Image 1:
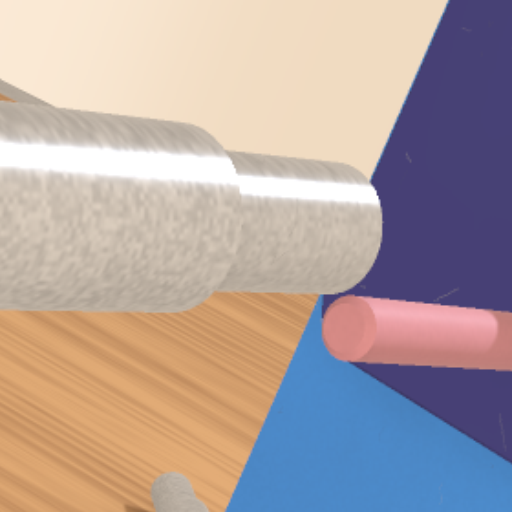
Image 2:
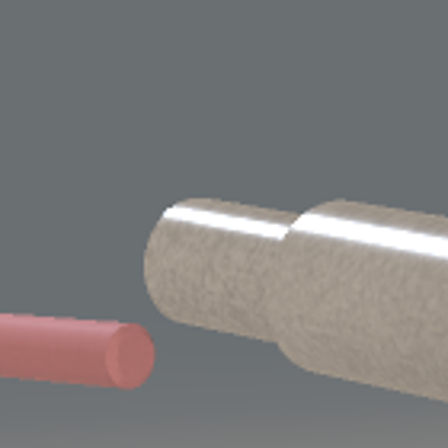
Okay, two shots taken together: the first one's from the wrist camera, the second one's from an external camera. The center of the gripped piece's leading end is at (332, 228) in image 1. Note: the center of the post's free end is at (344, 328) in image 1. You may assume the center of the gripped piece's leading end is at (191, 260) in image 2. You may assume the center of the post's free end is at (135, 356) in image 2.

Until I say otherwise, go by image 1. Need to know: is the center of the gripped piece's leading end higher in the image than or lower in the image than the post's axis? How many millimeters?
9 mm higher
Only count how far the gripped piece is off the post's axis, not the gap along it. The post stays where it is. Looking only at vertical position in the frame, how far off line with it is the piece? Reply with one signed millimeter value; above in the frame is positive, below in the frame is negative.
+9 mm
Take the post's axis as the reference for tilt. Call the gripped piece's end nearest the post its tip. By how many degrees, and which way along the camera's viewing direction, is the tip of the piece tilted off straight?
5° toward the camera
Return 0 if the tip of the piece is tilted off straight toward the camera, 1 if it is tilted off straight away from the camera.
0
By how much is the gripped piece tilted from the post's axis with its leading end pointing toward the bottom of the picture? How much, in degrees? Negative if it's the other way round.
-3
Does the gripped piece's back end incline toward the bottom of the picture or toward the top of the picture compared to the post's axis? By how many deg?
3° down
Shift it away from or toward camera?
Away
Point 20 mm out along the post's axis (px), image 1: (212, 317)
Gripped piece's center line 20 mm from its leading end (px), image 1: (175, 218)
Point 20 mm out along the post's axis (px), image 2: (278, 368)
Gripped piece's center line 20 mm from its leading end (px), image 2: (330, 286)
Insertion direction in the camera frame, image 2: [-0.62, -0.15, 0.77]
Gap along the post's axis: 9 mm
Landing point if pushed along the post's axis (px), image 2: (132, 257)
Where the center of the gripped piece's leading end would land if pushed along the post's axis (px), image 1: (385, 236)
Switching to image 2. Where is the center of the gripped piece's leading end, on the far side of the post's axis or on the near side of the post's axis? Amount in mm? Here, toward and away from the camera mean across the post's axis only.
1 mm to the near side
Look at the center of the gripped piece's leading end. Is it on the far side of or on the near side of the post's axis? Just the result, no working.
Near side
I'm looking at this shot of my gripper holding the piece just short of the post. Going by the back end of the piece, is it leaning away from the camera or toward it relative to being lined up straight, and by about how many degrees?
Toward the camera, 3°
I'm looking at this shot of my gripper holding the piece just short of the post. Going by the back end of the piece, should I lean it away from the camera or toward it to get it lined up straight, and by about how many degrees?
Away from the camera, 3°
